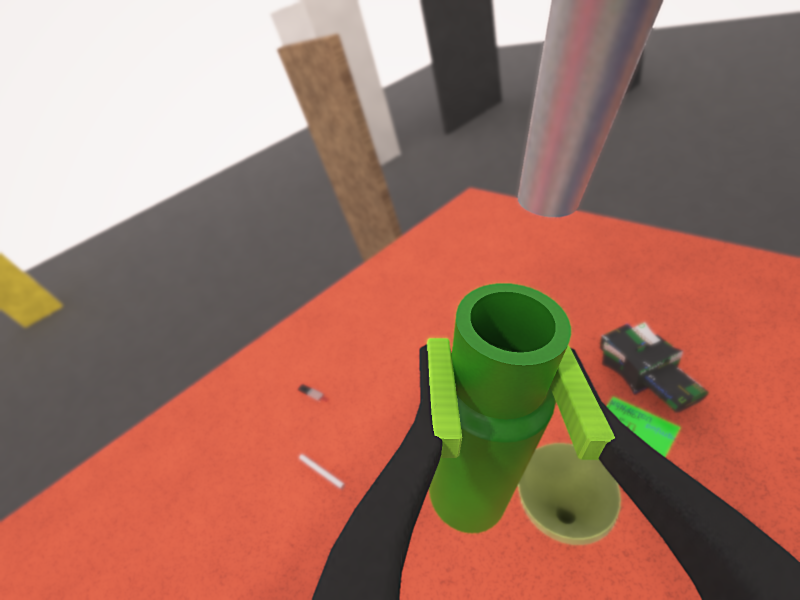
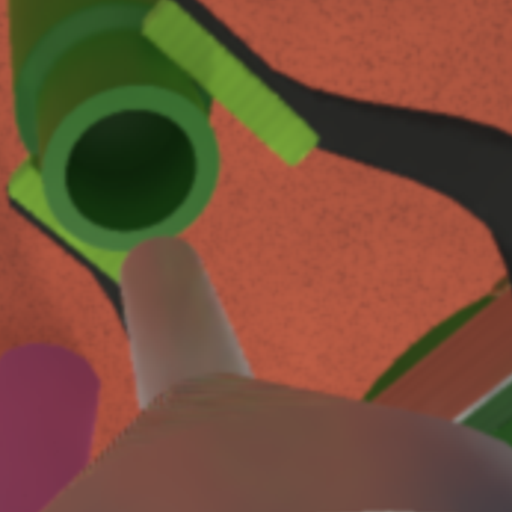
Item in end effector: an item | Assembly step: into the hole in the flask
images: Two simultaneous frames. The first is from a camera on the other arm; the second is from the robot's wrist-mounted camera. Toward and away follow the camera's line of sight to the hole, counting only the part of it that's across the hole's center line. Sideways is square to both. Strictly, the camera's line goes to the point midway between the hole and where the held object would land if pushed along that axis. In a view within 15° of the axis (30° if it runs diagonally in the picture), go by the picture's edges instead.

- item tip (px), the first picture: [547, 200]
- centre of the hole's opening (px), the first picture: [512, 319]
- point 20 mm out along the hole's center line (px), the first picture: [533, 239]
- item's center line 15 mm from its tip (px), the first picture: [577, 97]
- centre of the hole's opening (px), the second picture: [130, 172]
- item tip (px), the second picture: [160, 272]
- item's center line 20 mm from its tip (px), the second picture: [191, 376]
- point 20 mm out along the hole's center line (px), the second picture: [148, 244]
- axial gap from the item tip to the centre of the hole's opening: 27 mm
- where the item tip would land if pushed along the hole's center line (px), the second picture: [134, 170]
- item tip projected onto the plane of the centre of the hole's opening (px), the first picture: [515, 320]
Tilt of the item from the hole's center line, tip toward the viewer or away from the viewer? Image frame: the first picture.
away
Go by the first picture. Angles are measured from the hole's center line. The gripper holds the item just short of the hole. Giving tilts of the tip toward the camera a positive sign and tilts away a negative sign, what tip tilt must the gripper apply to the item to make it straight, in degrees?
+2°
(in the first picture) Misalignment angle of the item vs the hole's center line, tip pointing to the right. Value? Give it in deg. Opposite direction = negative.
-1
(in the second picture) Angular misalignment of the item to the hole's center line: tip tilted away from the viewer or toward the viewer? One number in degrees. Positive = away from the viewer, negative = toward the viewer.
-2
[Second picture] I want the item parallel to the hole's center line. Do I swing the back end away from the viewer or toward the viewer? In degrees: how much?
2° toward
